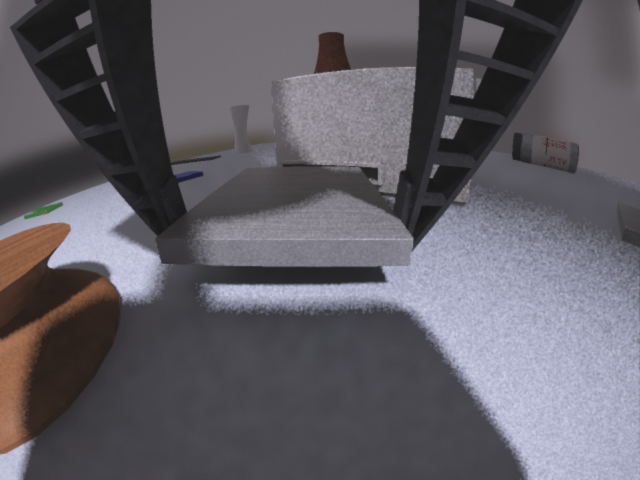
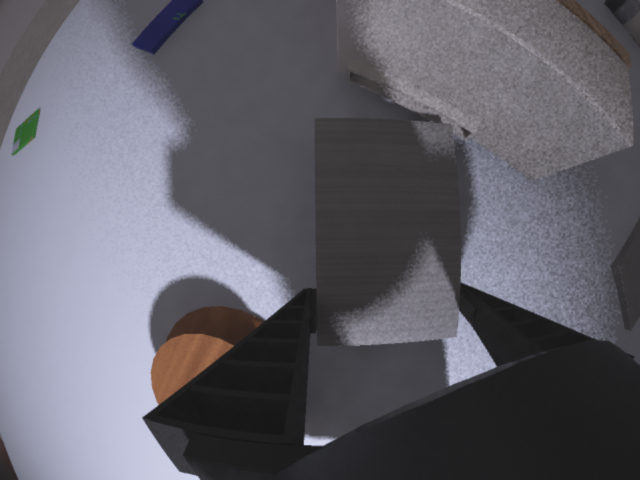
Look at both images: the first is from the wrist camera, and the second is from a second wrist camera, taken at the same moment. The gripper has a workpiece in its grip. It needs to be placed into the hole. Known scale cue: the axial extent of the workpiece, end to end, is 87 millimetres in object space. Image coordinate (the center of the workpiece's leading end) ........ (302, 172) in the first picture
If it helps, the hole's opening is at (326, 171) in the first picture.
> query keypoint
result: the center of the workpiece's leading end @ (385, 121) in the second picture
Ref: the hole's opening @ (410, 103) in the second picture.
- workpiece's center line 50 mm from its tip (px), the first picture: (292, 201)
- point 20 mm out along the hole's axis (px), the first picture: (307, 178)
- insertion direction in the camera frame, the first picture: [0.47, -0.37, 0.80]
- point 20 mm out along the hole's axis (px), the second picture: (392, 140)
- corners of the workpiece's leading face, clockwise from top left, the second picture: (314, 117), (451, 124), (445, 129), (314, 124)
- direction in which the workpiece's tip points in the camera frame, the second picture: [-0.01, -1.00, 0.01]
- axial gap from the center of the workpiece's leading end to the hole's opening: 0.015 m
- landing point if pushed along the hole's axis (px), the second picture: (398, 95)
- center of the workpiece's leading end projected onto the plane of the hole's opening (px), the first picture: (316, 168)
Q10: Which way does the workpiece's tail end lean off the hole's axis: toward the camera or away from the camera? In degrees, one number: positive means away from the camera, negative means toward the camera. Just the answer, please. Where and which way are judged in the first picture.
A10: -26
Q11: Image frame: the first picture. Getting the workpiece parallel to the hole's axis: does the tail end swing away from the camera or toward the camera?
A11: away
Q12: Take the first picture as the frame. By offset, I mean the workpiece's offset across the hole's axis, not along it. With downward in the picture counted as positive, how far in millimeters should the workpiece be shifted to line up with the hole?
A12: +3 mm
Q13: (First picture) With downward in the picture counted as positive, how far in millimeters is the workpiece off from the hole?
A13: -3 mm
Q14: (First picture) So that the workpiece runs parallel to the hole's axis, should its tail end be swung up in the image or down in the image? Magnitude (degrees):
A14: up, 10°
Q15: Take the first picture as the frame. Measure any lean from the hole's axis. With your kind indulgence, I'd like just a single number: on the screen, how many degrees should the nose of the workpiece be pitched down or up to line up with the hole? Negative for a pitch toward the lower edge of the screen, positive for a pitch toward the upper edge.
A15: -10°
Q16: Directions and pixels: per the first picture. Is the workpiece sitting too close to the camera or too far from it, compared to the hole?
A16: Too far
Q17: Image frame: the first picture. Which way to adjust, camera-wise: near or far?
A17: Near.
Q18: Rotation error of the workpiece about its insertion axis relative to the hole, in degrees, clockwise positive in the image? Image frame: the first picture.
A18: +3
